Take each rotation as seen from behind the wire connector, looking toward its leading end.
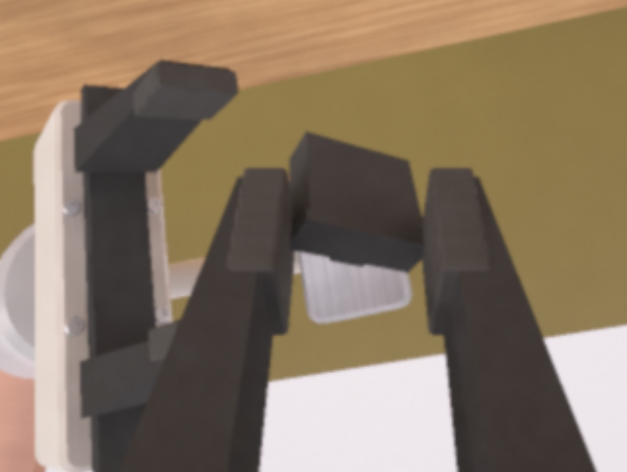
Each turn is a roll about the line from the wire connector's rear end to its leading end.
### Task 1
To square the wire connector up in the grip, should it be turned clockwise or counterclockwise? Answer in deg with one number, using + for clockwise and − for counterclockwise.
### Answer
-27
